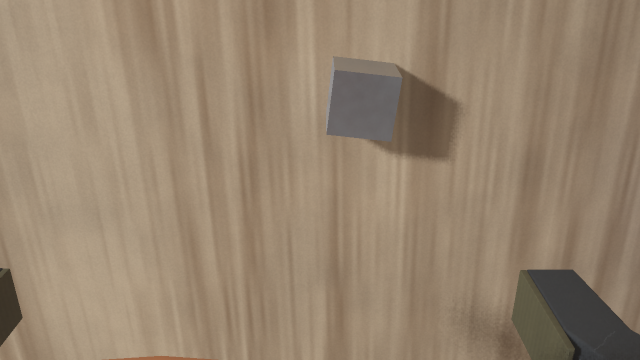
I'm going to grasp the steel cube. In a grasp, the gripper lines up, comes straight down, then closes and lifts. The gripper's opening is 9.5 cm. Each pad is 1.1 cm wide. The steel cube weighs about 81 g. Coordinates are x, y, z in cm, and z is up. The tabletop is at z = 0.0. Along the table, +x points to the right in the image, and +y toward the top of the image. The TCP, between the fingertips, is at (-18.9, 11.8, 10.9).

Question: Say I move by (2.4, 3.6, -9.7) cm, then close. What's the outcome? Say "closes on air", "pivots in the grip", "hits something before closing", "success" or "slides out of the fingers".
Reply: closes on air

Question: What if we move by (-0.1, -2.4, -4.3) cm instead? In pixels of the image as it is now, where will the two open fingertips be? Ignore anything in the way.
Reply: (109, 272) and (449, 273)

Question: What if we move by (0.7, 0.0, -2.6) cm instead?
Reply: (102, 227) and (508, 228)
